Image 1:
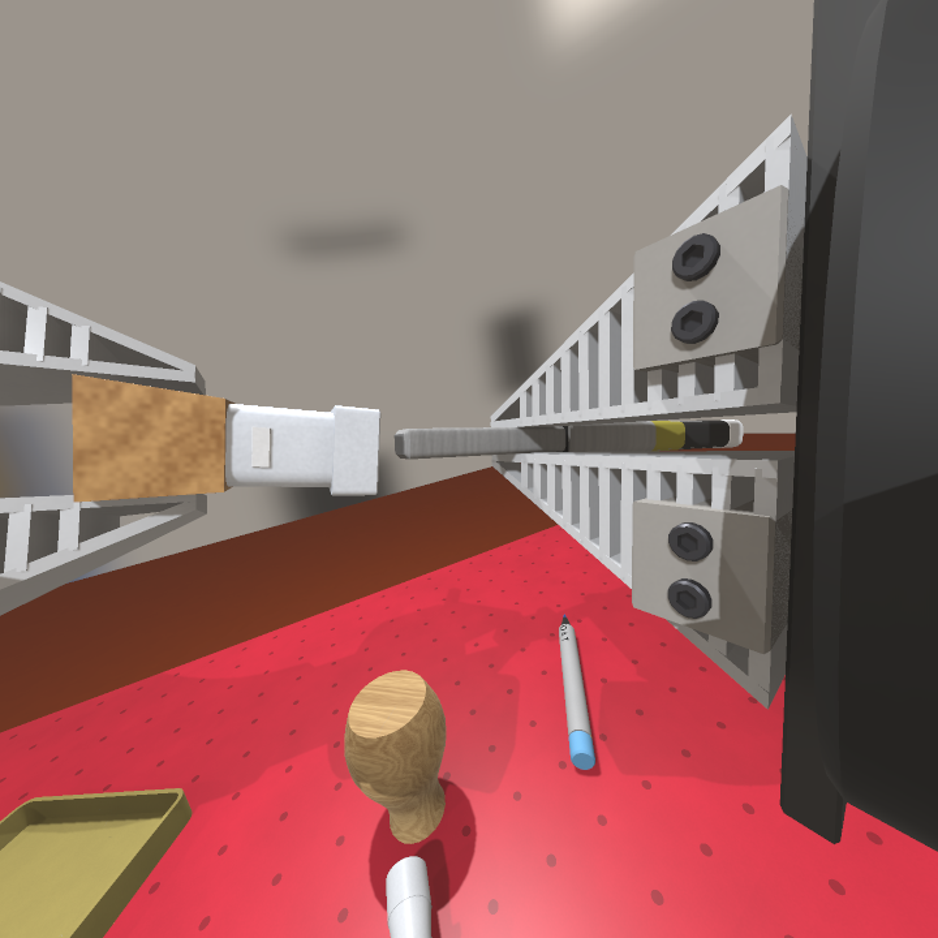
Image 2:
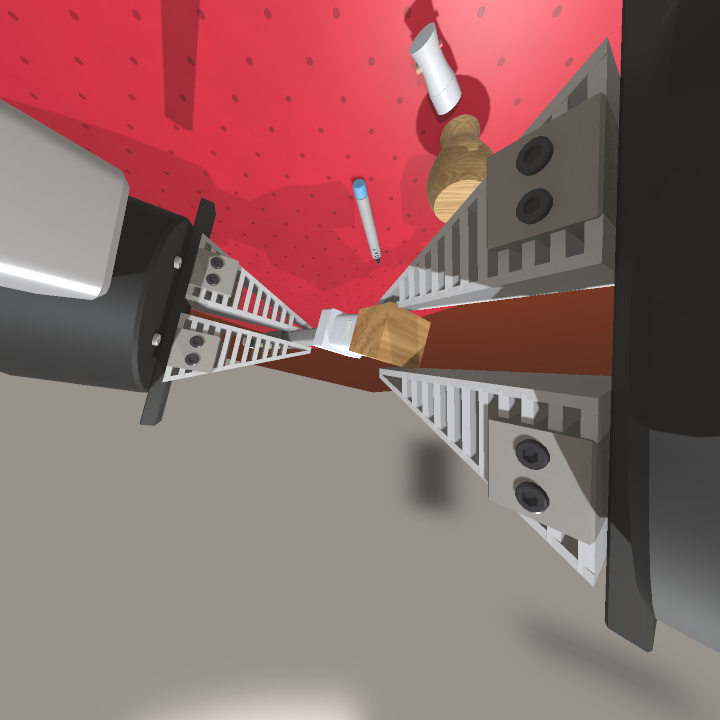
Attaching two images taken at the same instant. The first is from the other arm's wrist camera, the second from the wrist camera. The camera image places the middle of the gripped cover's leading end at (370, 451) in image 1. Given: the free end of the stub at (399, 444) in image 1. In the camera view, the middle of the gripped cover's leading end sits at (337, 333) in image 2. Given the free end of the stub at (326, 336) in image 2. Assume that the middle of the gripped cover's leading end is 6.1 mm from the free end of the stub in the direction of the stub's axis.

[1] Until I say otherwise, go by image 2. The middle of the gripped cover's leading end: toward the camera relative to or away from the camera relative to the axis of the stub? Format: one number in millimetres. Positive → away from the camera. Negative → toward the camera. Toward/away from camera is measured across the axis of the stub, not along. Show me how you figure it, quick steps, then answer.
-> Image 2: leading end at (337, 333), stub at (326, 336)
Image 1: leading end at (370, 451), stub at (399, 444)
Let g be the gap along the axis, d the offset away from image 2's camera, and s the offset downward in image 2
s ≈ -0.8 mm
In image 2 it looks 4.7 mm out along the axis: 0.51 g + 0.86 d + 0.01 s = 4.7
In image 1 it looks 6.3 mm out along the axis: 0.97 g + 0.22 d + 0.08 s = 6.3
Solving: g = 6.1 mm, d = 1.8 mm
So: 1.8

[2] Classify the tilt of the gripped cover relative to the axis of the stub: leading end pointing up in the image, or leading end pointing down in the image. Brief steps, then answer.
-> Leading end at (337, 333)
30 mm back along its center line: (380, 337)
If it were straight, that would be at (381, 330)
The difference has a component of 7.1 px down in the image
At about 2.72 px/mm, that's 7.1 / 2.72 = 2.6 mm
Its back end leans asin(2.6 / 30) = 5° that way, so its leading end points up in the image
So: up

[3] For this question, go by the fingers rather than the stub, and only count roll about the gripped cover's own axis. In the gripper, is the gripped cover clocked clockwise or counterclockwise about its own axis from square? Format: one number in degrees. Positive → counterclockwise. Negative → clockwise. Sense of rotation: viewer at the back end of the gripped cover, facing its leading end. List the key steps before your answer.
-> Across its leading end, its midline runs from (332, 351) to (341, 316)
Square in the fingers, that would run from (337, 352) to (337, 315)
So it's rolled about 17° clockwise
So: -17

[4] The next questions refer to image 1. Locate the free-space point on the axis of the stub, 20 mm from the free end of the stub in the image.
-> (300, 447)

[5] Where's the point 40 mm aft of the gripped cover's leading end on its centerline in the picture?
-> (132, 440)

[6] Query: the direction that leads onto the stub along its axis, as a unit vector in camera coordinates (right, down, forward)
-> [0.90, -0.06, 0.42]

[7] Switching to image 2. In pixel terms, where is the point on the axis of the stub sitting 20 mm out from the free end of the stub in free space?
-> (351, 334)

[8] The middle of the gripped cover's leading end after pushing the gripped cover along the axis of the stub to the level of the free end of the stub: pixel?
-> (330, 334)

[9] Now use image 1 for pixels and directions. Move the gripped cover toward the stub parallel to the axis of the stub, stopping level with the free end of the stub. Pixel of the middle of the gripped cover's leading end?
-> (397, 450)
